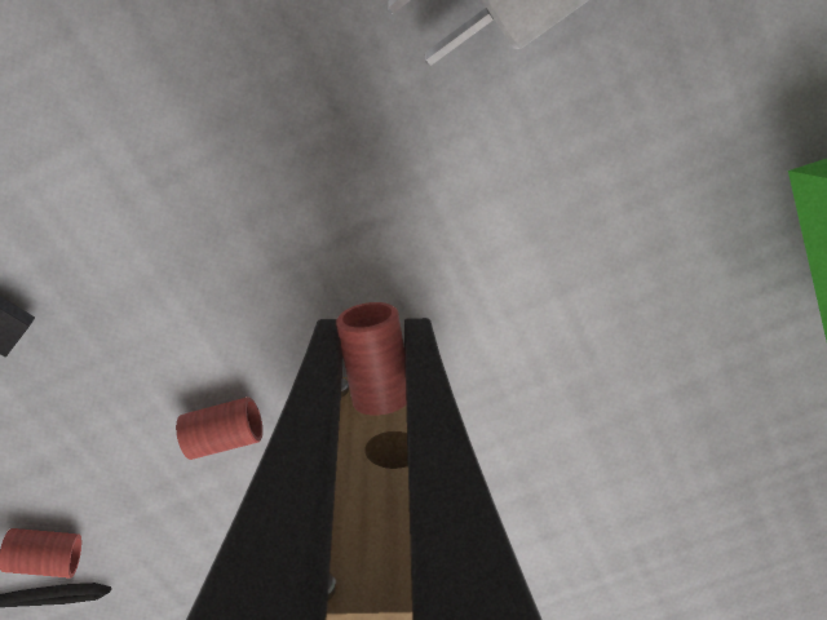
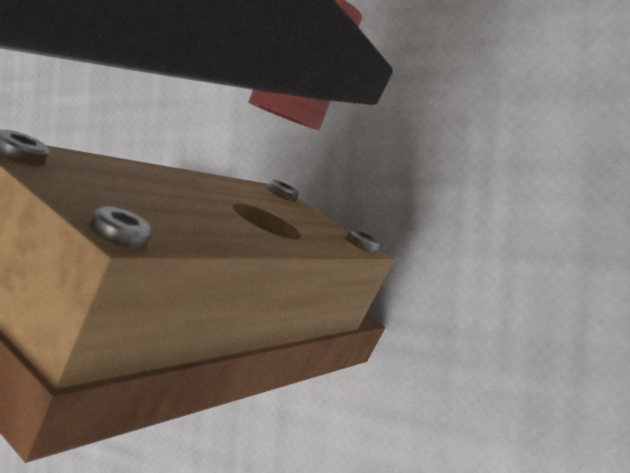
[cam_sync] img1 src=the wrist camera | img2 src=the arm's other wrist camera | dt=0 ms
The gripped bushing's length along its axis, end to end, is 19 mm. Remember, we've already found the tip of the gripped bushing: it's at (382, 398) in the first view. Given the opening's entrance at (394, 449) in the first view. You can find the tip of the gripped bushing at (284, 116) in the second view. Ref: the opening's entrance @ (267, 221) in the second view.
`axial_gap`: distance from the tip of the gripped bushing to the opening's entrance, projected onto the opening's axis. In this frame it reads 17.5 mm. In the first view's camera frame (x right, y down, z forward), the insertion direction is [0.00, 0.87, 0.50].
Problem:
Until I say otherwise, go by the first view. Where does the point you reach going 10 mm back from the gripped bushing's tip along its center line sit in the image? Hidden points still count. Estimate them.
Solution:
(374, 355)
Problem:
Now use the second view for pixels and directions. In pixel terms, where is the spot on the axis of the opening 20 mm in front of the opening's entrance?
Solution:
(317, 114)
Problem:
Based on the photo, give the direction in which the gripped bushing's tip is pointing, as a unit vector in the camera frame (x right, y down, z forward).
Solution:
[-0.36, 0.93, 0.10]
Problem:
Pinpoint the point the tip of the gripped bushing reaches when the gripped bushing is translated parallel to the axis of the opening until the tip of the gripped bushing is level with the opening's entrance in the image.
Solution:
(239, 212)
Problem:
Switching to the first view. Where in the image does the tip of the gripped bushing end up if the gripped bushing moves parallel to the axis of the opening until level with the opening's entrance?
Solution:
(383, 464)
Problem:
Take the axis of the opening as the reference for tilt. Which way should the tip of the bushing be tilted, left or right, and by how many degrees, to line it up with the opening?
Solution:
Left, 7.9 degrees
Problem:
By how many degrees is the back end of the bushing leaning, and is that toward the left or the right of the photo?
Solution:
7.9°, toward the left.
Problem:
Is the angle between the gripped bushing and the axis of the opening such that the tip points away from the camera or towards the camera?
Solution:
Towards
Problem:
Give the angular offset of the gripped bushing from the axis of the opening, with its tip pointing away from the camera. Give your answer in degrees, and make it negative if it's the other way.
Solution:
-4.1
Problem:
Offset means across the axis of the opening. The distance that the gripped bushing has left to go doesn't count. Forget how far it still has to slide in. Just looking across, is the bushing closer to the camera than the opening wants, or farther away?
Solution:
closer
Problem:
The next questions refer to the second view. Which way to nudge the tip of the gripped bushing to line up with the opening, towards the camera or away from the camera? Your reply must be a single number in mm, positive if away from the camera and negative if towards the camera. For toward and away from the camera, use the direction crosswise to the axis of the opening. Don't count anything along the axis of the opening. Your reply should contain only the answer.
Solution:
3
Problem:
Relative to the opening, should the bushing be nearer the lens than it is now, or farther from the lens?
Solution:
Farther
